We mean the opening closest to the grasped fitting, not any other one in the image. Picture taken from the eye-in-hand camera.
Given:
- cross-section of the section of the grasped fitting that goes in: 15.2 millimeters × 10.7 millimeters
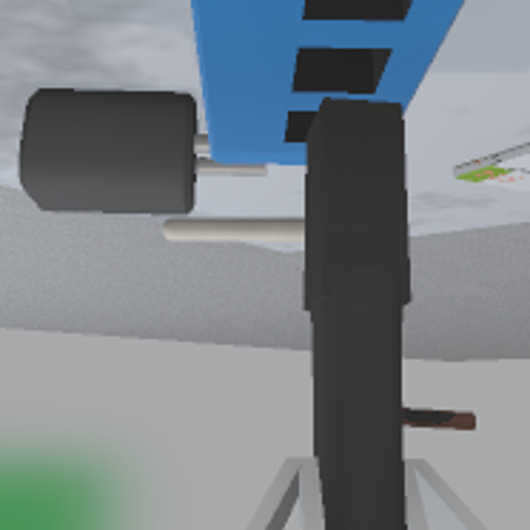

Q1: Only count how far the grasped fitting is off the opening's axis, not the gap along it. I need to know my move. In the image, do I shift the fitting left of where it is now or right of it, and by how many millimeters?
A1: Left of it, 2 mm

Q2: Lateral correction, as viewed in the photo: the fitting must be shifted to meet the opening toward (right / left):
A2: Left

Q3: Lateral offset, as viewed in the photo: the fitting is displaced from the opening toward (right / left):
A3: Right

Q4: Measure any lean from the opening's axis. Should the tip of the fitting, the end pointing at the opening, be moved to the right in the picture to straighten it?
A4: No
